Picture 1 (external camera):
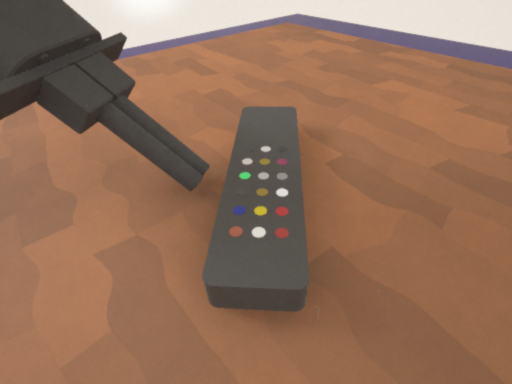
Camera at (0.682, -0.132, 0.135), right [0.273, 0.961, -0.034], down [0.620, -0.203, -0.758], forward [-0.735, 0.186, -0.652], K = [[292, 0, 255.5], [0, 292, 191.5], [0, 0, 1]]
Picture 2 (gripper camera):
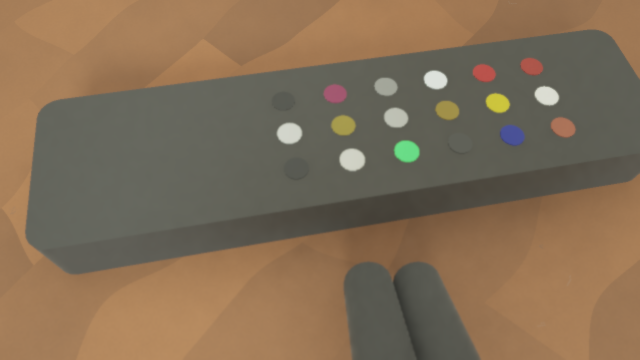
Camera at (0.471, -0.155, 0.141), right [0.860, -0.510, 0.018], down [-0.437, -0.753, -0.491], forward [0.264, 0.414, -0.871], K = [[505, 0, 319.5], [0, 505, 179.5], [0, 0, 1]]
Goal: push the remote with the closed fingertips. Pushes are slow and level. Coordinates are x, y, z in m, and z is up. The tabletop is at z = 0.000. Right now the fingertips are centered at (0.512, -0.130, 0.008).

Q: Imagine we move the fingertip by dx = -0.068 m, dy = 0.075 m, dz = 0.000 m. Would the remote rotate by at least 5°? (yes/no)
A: yes
